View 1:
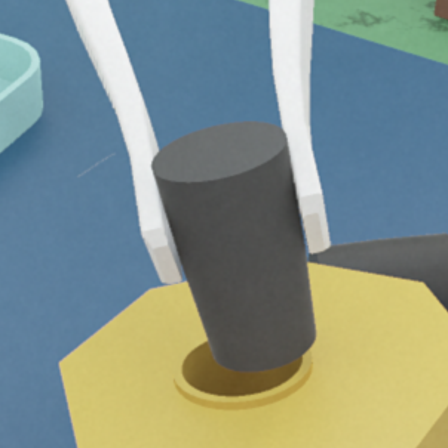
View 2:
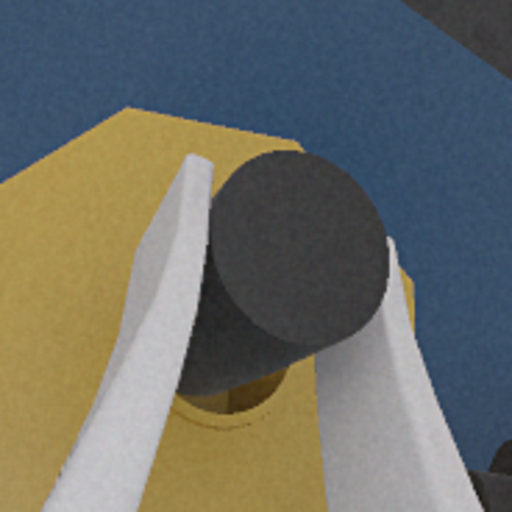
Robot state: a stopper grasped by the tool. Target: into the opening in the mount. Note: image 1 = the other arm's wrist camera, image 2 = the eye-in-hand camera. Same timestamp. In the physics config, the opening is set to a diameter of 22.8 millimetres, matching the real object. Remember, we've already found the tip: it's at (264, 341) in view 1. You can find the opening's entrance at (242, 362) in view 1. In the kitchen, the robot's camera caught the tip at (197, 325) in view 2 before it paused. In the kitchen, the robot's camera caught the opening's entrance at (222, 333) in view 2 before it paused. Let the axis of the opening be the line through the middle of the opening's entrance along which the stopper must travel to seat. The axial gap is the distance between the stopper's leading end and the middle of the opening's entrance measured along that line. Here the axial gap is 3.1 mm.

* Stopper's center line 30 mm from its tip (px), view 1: (230, 197)
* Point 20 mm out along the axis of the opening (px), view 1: (229, 268)
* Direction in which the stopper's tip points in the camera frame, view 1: [0.21, 0.84, 0.50]
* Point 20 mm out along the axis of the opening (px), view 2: (259, 293)
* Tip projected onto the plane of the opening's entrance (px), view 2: (192, 331)
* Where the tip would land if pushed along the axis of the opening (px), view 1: (266, 355)
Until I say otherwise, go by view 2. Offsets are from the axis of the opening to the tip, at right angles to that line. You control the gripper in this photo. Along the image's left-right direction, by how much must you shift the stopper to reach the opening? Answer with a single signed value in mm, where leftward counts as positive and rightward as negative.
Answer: -5 mm
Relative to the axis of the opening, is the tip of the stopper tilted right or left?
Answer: Left
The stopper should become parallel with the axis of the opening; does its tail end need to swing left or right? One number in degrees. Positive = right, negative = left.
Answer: -5
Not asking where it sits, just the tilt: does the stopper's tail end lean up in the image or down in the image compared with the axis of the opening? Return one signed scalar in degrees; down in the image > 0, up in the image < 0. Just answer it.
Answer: 1
